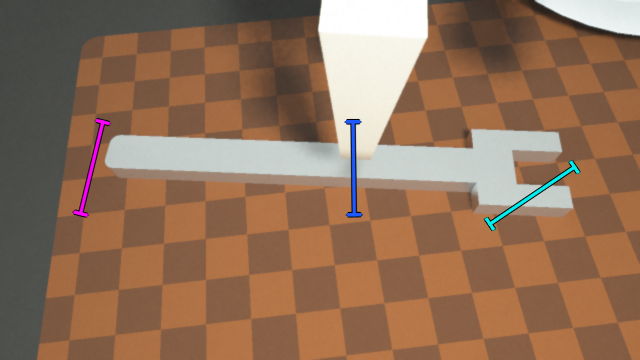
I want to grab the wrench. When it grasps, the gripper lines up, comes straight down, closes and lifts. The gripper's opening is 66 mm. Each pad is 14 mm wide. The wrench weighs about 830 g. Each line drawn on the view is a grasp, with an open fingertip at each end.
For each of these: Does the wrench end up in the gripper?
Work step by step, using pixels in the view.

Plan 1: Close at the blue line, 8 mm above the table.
Open fingertips: (354, 214) and (353, 121)
Way in: clear.
The fingers overlap it by 6 mm from their tips.
Width at the pads: 23 mm
Once gripped, the pads press on it head-on.
Weight: about 830 g
Center of mass: (353, 165), 1 mm horizontally from the middle of where it's gripped
The pads can hold that.
Answer: Yes
